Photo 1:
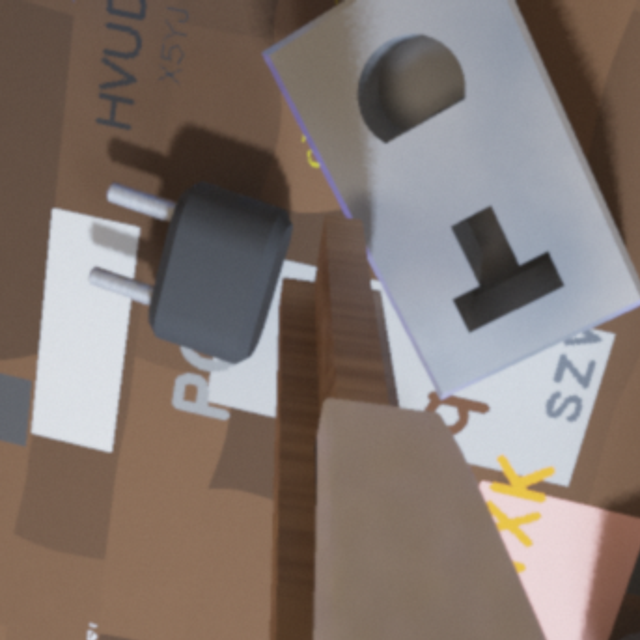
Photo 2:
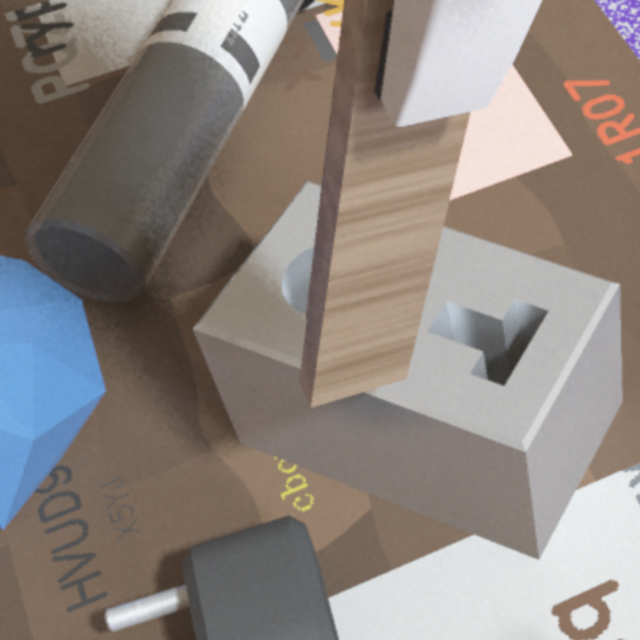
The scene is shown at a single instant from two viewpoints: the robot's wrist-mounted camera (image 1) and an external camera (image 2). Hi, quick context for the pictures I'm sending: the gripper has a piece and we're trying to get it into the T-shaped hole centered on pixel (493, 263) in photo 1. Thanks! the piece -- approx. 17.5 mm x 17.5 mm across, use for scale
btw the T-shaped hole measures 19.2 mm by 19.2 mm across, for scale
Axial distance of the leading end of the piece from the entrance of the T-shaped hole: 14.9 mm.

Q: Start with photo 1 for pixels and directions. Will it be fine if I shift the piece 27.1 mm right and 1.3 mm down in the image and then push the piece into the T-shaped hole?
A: No. Swing the piece's back end 10° left and 11° up in the image, pivoting on its leading end. Roll it 39° counterclockwise, as seen from its back end. Then make that move, and slide it straight in.
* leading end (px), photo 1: [335, 266]
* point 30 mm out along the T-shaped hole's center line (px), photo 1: [490, 296]
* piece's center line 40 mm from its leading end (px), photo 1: [343, 369]
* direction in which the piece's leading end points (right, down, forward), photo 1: [0.00, -0.57, 0.82]
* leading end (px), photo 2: [340, 352]
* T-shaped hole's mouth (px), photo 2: [481, 331]
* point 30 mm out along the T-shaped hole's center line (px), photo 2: [465, 227]
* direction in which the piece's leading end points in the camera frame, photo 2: [-0.24, 0.55, 0.80]
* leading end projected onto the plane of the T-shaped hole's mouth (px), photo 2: [354, 399]
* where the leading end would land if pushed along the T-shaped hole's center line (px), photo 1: [346, 252]

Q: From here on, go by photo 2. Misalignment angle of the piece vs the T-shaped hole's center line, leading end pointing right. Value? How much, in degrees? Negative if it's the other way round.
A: -14

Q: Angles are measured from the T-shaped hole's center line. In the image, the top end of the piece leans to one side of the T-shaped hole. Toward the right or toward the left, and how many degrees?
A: Toward the right, 14°

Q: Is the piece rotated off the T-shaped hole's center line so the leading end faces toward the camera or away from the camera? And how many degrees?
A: away, 7°

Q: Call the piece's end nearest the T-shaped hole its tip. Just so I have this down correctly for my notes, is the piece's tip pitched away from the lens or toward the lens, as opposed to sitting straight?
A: Away
